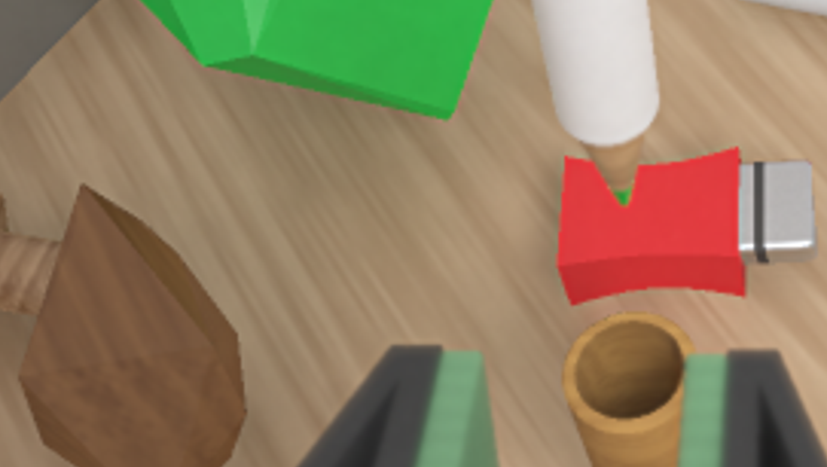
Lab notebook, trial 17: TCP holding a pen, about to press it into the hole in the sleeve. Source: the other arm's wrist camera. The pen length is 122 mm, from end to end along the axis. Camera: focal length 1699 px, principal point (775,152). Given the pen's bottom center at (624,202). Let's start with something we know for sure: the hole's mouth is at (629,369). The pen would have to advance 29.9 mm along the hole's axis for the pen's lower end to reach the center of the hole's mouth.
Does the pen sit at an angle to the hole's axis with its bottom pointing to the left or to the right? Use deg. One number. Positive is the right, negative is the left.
-3
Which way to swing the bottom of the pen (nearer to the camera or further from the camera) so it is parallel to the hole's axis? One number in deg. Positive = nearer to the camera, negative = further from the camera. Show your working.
If it were straight, the pen would be seen about 35° from end-on
It's seen about 31° from end-on
Its top leans 35 - 31 = 4° nearer to the camera, so its bottom points further from the camera
So: 4
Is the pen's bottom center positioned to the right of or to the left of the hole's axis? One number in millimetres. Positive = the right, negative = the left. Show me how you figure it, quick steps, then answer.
Bottom at (624,202), hole at (629,369)
Gap along the axis ≈ 29.9 mm
Pushed straight in, it lands at (661,341)
Its miss has a component of 38.8 px to the right
Scale that way ≈ 8.39 px/mm
Offset = 38.8 / 8.39 = 4.6 mm
So: 4.6
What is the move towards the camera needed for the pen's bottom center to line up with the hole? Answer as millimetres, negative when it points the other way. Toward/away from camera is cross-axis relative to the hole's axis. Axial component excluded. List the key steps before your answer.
Bottom at (624,202), hole at (629,369)
Gap along the axis ≈ 29.9 mm
Pushed straight in, it lands at (661,341)
Its miss has a component of 17.7 px further from the camera
Scale that way ≈ 7.23 px/mm
Offset = 17.7 / 7.23 = 2.4 mm
So: 2.4
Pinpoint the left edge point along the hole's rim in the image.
(575,385)
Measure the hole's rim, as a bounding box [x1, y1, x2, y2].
[574, 321, 684, 419]
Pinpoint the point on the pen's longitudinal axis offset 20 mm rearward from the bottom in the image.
(606,97)
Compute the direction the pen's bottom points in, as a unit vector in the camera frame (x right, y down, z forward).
[0.01, 0.53, 0.85]
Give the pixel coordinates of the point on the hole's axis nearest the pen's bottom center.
(587,232)
